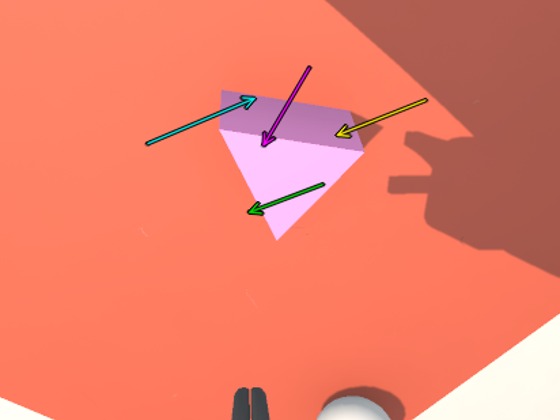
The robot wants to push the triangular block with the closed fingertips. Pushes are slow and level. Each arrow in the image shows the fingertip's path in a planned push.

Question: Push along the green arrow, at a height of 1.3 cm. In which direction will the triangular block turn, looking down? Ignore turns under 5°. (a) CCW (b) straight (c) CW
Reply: c
